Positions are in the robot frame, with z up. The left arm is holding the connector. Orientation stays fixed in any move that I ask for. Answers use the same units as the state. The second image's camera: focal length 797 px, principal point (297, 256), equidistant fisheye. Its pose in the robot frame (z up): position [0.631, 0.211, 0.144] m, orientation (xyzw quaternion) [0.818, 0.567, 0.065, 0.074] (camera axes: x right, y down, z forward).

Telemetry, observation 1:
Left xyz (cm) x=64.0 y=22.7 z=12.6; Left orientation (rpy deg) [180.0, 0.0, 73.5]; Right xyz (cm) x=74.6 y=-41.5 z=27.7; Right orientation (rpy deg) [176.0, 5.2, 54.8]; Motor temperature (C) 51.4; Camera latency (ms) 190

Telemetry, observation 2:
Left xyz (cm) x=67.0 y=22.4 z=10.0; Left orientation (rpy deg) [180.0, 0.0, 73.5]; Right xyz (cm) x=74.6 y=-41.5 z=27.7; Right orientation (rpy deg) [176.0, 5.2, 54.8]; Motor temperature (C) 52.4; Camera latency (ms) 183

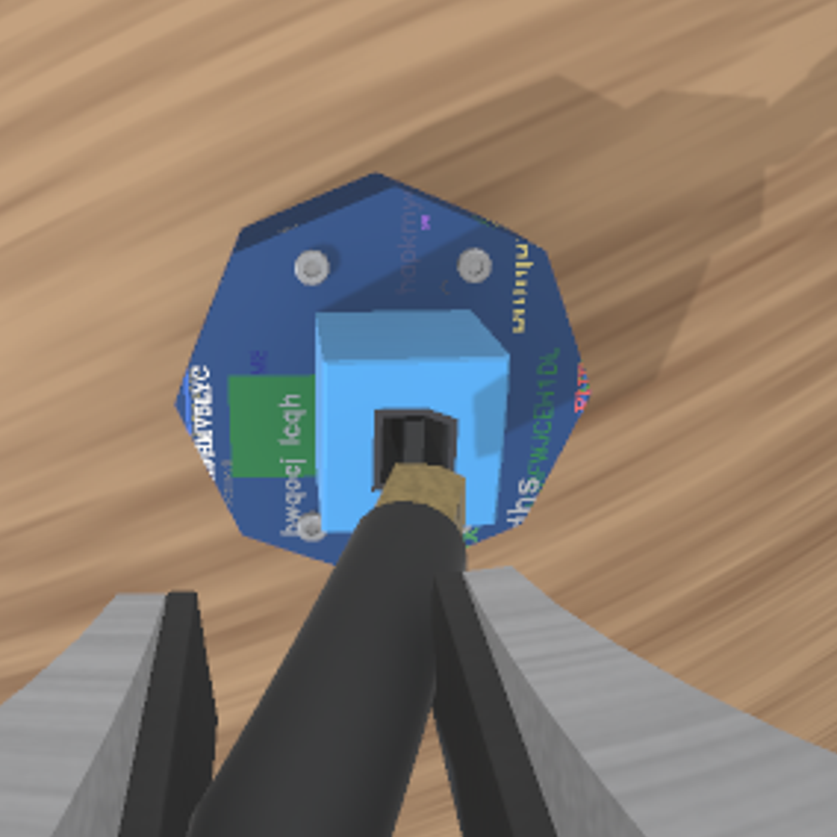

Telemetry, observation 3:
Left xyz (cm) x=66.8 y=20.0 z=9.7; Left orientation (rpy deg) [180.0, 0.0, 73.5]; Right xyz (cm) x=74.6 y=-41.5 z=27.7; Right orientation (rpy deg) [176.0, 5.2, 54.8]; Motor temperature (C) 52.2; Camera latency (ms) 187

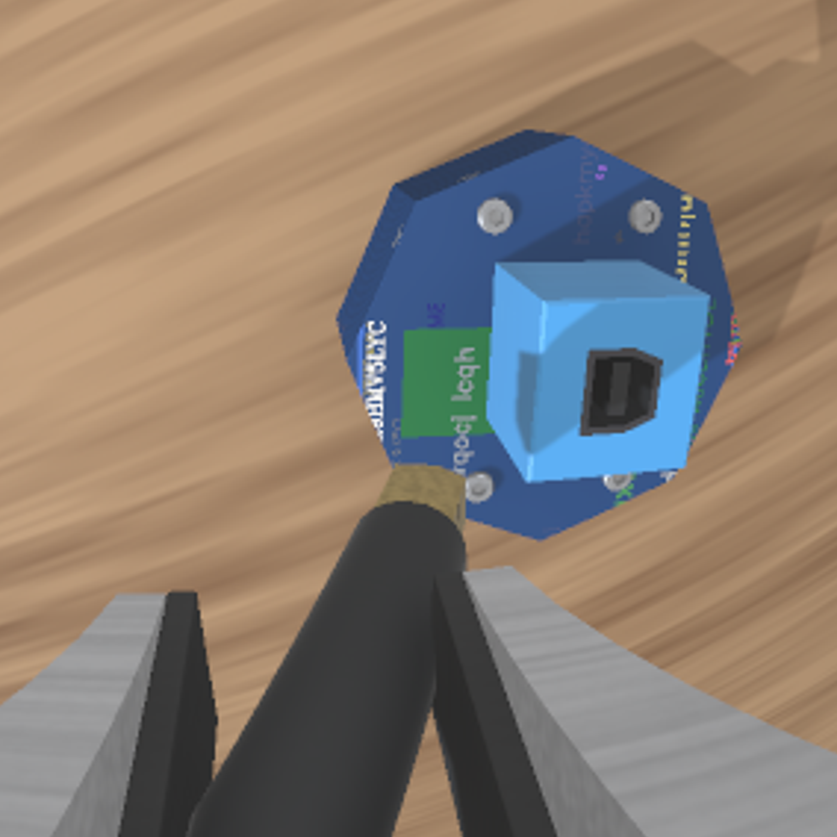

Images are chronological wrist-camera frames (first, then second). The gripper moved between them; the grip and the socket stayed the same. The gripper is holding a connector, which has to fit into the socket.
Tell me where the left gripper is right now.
x=66.8 y=20.0 z=9.7

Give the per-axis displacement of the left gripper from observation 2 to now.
x=-0.2 y=-2.4 z=-0.3

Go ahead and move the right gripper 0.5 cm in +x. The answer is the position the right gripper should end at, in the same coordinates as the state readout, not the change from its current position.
x=75.1 y=-41.5 z=27.7
